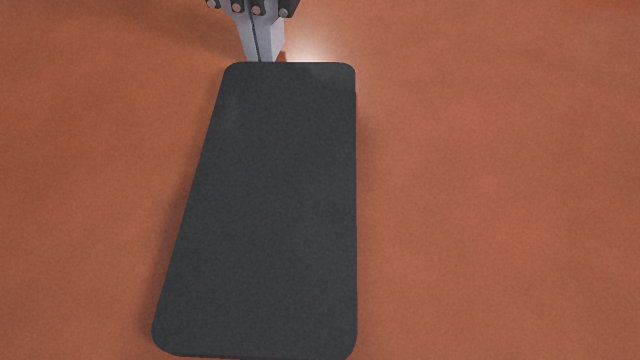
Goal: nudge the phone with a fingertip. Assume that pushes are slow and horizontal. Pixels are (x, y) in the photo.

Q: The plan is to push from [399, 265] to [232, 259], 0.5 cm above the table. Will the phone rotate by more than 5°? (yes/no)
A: yes
